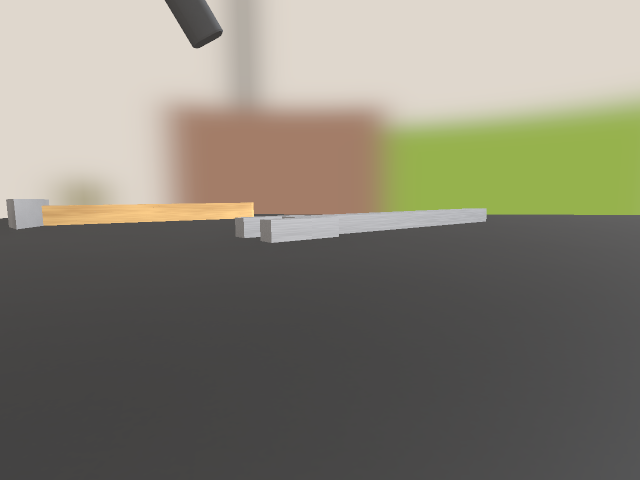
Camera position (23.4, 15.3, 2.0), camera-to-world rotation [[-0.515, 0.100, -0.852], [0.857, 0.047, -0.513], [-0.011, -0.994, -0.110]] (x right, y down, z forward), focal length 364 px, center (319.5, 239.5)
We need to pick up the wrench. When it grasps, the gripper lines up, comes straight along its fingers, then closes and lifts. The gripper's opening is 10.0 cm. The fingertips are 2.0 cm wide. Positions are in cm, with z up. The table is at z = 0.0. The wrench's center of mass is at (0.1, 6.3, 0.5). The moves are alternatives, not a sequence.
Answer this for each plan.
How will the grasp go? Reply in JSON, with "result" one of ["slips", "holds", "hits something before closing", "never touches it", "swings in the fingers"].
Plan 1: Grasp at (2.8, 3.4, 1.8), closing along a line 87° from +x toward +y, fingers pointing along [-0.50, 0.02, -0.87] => {"result": "never touches it"}
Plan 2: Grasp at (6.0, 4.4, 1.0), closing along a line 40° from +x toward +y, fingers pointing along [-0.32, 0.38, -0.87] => {"result": "slips"}
